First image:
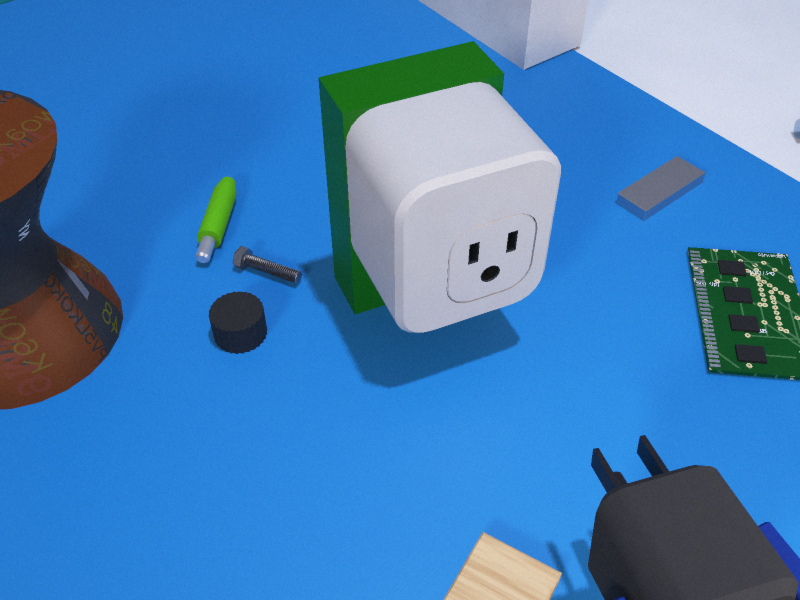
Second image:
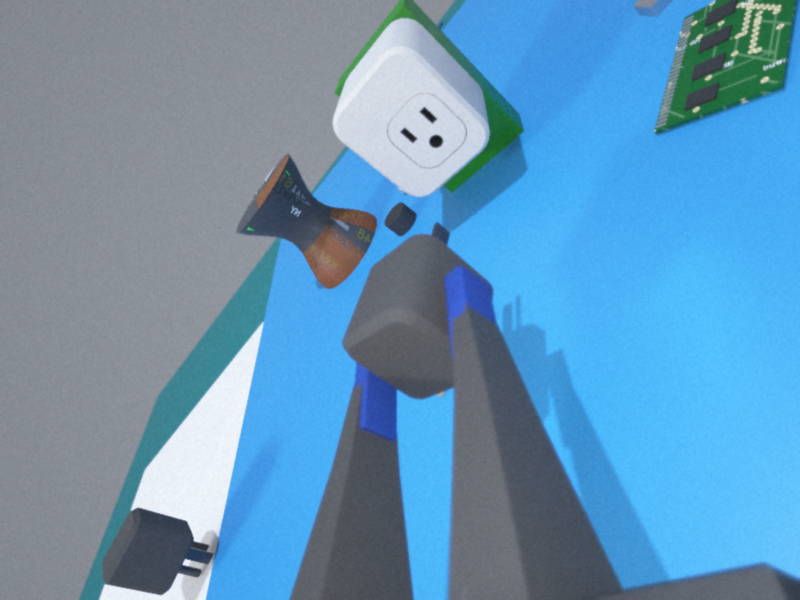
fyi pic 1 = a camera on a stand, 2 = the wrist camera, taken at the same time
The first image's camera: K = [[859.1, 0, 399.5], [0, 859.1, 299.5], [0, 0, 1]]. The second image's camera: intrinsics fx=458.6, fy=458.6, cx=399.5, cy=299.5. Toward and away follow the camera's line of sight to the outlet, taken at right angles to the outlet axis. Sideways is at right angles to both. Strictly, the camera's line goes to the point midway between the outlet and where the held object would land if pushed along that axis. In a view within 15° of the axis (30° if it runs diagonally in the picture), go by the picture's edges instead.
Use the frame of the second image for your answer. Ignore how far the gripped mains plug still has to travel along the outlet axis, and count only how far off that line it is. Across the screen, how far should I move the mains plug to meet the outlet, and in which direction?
5.8 mm to the left
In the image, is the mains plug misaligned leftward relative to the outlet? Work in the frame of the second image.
No
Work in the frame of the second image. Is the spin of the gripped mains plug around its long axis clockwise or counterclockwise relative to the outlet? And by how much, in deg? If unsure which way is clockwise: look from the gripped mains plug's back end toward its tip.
Counterclockwise, 1°
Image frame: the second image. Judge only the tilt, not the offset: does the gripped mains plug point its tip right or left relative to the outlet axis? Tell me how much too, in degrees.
Right, 10°
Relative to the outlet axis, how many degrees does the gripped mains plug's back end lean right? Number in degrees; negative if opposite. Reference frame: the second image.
-10
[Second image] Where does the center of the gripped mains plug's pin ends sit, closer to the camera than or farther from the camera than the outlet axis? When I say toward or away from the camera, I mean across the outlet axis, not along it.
Farther
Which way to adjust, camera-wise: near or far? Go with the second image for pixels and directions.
Near.
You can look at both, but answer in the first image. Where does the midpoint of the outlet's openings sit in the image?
(491,259)
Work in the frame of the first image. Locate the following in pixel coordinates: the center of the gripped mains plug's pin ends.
(615,462)
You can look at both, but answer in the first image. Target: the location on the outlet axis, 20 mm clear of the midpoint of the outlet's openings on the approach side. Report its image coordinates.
(524,304)
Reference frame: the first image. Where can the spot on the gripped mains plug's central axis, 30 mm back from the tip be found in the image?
(675,560)
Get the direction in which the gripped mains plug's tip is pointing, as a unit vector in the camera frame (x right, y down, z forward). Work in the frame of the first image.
[-0.28, -0.61, 0.74]
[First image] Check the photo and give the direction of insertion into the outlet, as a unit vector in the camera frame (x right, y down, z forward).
[-0.40, -0.67, 0.63]
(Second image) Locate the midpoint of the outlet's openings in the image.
(426,133)
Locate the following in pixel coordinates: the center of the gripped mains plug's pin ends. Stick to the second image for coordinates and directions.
(440,245)
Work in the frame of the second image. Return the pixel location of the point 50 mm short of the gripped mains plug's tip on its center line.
(410,359)
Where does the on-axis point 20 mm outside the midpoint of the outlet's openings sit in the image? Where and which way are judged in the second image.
(426,155)
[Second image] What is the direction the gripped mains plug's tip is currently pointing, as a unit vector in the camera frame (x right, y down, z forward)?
[0.23, -0.72, 0.66]
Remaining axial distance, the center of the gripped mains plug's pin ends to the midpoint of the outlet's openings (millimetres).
70.8 mm
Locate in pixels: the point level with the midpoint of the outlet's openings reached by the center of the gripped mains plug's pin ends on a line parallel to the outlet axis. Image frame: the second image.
(439,146)
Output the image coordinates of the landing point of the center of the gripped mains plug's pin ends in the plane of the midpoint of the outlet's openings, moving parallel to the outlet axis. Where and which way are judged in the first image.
(487,280)
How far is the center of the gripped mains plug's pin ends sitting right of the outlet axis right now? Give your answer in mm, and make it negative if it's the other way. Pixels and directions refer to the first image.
-4.7
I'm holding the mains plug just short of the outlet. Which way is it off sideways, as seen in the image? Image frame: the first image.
Left.
